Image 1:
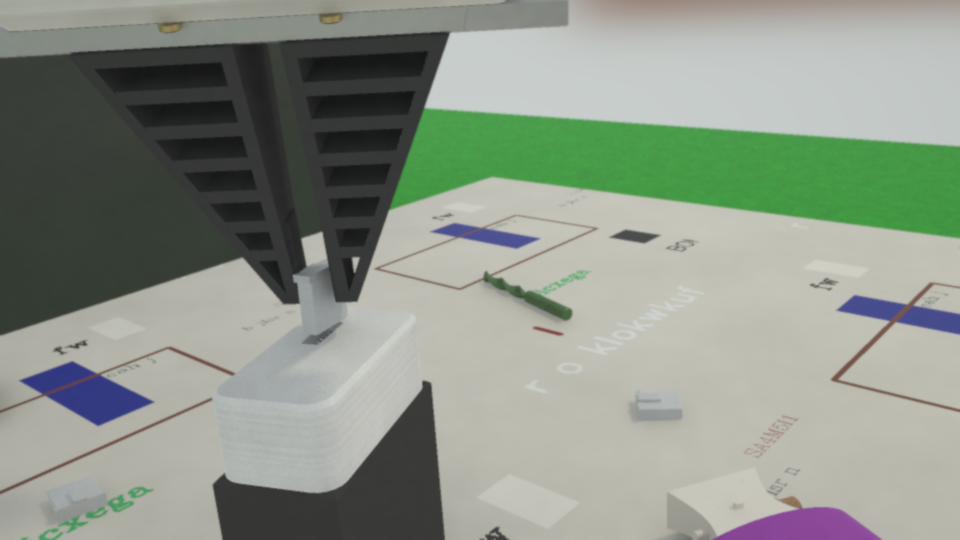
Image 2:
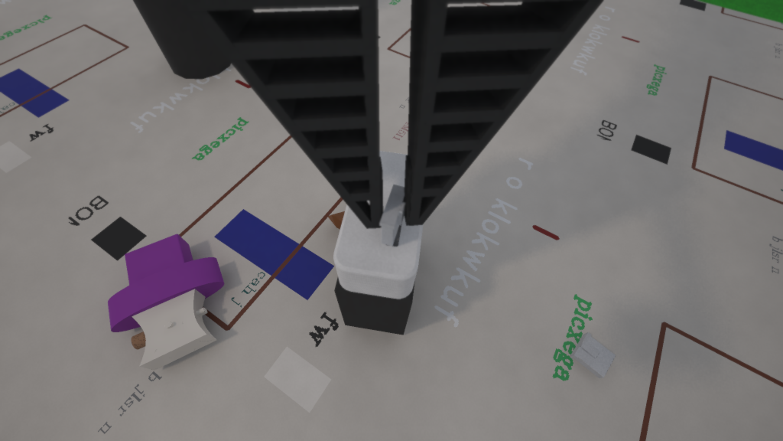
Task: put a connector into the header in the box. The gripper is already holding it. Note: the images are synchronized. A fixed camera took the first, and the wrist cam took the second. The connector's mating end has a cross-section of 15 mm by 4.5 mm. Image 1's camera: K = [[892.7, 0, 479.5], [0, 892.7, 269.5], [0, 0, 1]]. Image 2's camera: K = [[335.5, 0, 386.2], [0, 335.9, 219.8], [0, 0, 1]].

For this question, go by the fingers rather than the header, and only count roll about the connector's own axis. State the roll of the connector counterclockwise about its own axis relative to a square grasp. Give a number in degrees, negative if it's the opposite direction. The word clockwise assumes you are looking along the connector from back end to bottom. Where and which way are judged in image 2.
-22
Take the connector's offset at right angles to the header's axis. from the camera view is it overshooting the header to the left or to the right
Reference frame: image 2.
to the left
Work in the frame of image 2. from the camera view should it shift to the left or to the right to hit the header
to the right
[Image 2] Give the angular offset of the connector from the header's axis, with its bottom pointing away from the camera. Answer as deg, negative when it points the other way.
+1
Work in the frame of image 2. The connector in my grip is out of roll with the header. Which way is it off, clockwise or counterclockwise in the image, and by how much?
Clockwise, by 7°.
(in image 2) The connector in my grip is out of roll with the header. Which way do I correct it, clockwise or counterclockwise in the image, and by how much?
Counterclockwise, by 7°.
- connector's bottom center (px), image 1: x=326, y=325
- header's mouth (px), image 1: x=322, y=332
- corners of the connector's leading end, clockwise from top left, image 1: x=302, y=334, x=335, y=314, x=348, y=316, x=317, y=336
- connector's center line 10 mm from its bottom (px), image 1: x=322, y=290
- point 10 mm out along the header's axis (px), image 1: x=318, y=297
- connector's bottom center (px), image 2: x=392, y=228
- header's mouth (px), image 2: x=394, y=228
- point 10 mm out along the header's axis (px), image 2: x=395, y=214
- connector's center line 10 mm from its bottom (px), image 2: x=393, y=214
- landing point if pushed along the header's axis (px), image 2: x=392, y=230
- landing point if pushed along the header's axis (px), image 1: x=327, y=331
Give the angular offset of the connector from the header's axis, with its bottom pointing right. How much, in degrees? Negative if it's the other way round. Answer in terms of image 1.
-1
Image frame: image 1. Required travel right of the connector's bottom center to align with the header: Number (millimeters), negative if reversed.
-1.2
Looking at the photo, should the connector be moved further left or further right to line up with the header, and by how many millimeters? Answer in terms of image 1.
Further left, 1.2 mm
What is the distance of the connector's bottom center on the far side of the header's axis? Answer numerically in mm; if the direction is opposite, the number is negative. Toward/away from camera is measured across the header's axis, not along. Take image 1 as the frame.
+0.6
